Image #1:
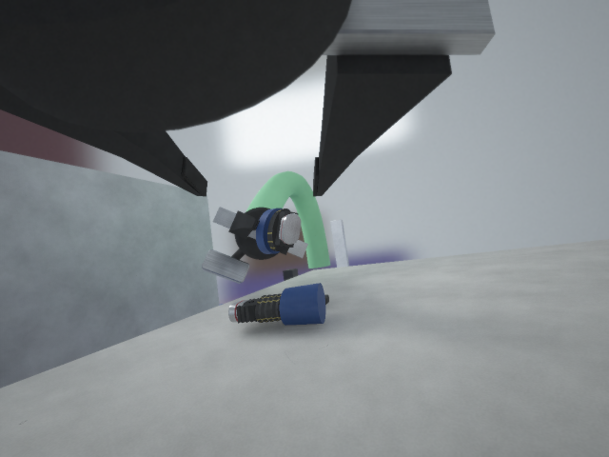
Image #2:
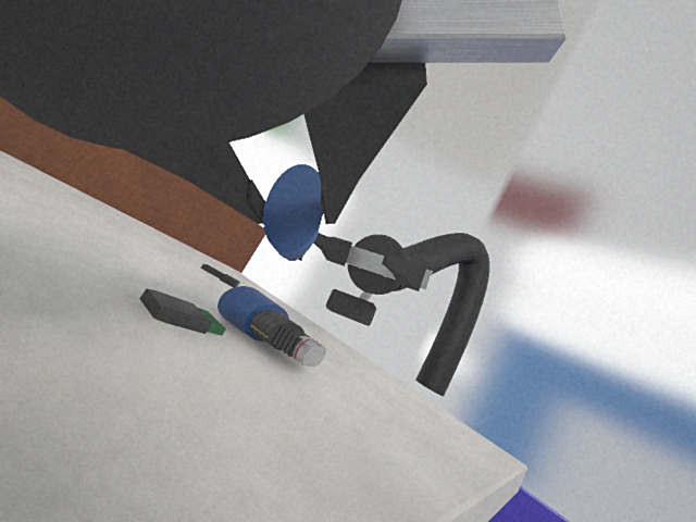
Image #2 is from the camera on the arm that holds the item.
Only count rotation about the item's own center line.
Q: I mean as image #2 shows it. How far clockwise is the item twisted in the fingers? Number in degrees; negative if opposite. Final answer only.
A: 13.5
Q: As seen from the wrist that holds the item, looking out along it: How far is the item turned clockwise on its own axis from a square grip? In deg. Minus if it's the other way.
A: 13.5
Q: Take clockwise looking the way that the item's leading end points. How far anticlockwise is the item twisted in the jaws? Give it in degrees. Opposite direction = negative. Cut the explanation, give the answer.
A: -13.5
